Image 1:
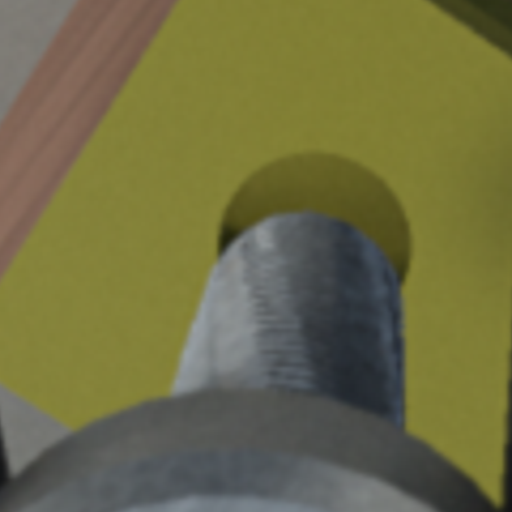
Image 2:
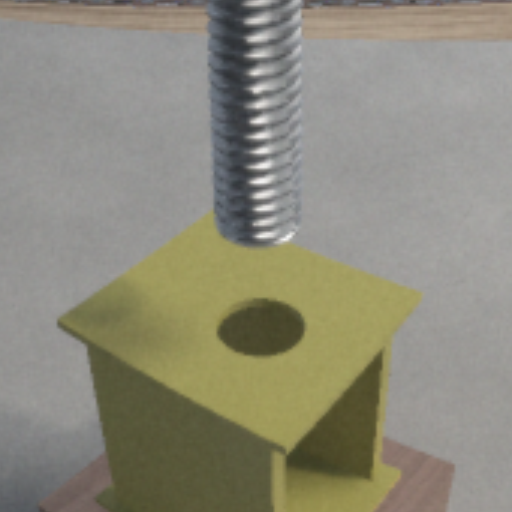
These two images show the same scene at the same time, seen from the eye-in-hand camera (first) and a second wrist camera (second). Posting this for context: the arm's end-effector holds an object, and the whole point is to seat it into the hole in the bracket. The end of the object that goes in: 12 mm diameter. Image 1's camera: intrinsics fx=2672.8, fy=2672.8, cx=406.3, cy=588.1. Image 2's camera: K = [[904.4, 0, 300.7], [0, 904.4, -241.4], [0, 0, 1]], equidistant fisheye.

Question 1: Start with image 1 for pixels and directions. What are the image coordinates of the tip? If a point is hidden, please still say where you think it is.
[304, 307]

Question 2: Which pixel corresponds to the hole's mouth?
[314, 249]

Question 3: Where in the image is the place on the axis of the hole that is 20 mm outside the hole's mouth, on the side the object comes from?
[304, 313]

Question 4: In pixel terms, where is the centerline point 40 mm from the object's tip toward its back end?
[278, 484]

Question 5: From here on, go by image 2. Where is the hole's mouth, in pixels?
[260, 326]

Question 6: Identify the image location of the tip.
[258, 224]

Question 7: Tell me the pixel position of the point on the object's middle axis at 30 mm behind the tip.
[254, 31]

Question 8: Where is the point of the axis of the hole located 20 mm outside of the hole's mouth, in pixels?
[258, 225]

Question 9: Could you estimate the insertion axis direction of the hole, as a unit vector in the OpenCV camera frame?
[-0.01, 0.99, 0.14]

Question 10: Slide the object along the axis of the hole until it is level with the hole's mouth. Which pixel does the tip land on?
[260, 328]

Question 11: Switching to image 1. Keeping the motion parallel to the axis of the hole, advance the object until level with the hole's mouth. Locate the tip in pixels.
[314, 241]

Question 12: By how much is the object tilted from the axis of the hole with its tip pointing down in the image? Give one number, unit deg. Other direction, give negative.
1

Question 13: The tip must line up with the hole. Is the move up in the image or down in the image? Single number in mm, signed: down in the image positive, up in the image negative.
0.5

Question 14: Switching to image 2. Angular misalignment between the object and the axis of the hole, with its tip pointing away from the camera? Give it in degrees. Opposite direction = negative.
1
